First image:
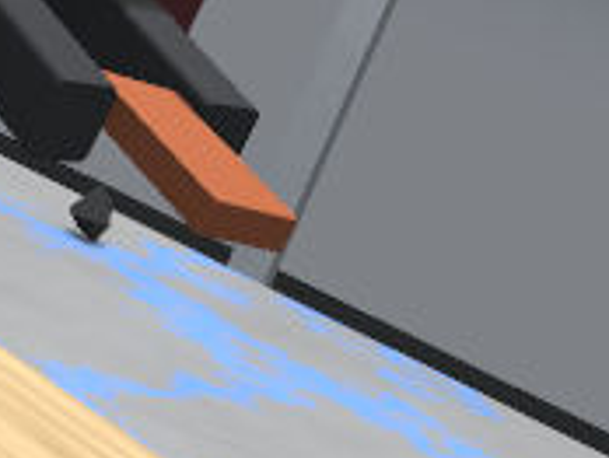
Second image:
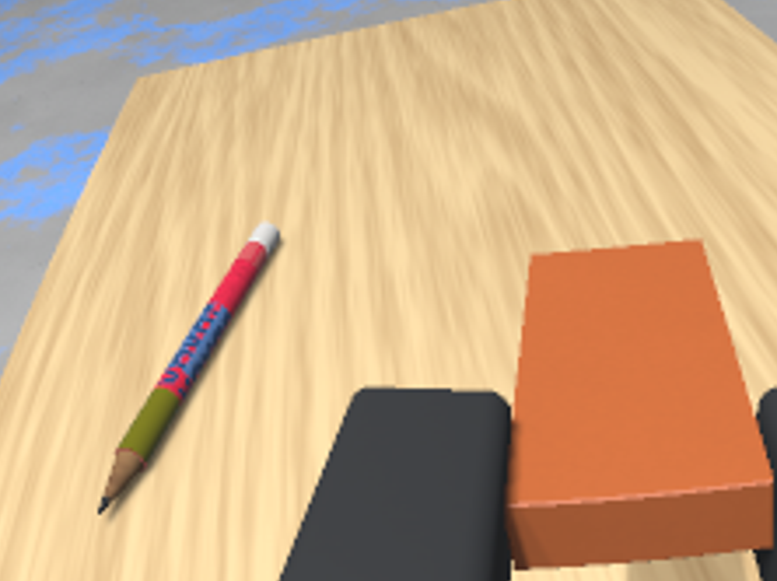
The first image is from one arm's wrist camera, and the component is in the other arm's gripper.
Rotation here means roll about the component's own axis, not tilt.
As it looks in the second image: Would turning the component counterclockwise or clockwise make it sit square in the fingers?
clockwise
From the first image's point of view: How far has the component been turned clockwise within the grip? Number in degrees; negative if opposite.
+6
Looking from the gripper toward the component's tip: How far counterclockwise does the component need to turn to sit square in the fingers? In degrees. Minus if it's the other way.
-6
